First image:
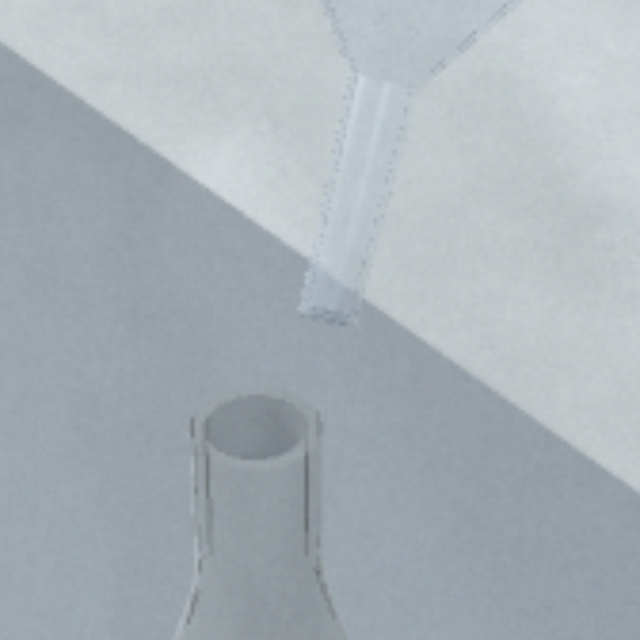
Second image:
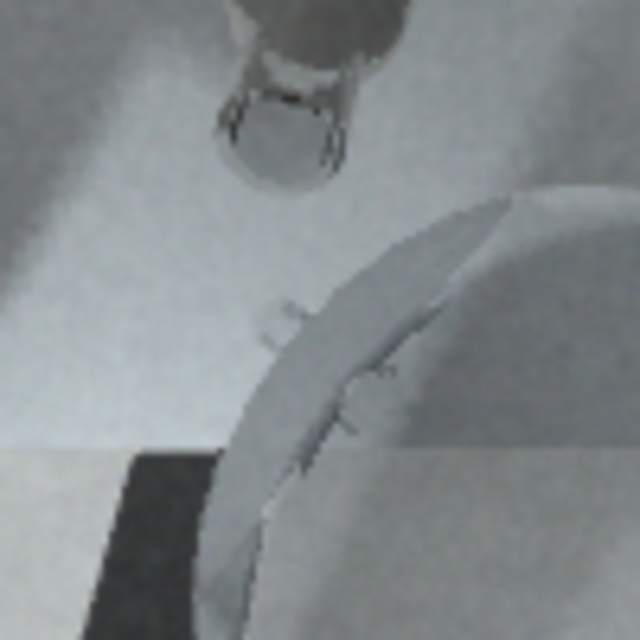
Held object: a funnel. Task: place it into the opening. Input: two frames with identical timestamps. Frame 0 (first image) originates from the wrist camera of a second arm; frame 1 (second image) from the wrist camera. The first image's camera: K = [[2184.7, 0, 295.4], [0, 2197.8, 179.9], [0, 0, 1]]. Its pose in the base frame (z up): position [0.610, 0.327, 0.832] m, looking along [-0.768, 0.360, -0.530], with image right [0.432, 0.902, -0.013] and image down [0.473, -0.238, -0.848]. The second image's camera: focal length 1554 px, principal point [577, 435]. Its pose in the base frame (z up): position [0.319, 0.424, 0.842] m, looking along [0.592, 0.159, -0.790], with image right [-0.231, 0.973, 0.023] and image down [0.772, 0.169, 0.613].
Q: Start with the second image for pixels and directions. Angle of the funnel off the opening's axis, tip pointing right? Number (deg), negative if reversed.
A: -23

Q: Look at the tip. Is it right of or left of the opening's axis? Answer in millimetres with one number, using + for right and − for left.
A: 5.0

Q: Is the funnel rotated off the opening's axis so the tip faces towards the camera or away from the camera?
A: Away

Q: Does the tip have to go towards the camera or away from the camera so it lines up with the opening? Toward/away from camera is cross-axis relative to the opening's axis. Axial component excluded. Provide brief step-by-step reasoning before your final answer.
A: The second image: tip at [277, 324], opening at [281, 139]
The first image: tip at [326, 319], opening at [255, 426]
Let g be the gap along the axis, d the offset away from the second image's camera, and s the offset to the right in the second image
s ≈ 5.0 mm
In the second image it looks 21.2 mm out along the axis: 0.48 g + 0.88 d - 0.02 s = 21.2
In the first image it looks 11.9 mm out along the axis: 0.78 g - 0.59 d + 0.2 s = 11.9
Solving: g = 22.9 mm, d = 11.7 mm
Answer: Towards
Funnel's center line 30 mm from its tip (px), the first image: [388, 62]
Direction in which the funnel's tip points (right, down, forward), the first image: [-0.23, 0.97, 0.05]
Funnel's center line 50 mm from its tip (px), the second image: [466, 476]
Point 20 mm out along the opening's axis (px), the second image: [259, 219]
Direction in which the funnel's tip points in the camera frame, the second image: [-0.51, -0.34, 0.79]
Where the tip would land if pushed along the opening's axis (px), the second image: [300, 228]
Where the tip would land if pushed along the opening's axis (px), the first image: [327, 475]

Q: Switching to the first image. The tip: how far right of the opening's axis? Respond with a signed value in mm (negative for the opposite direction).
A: 8.7

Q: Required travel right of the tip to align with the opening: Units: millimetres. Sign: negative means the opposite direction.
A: -8.7
